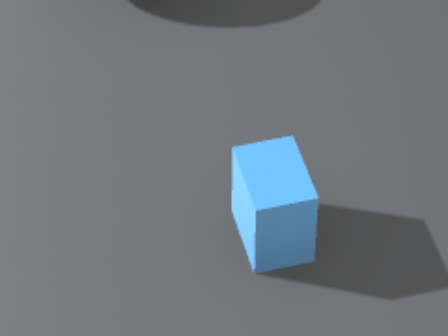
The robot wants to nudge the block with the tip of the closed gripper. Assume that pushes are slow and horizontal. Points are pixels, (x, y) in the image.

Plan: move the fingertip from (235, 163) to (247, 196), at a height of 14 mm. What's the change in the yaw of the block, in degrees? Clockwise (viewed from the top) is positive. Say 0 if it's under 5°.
-13
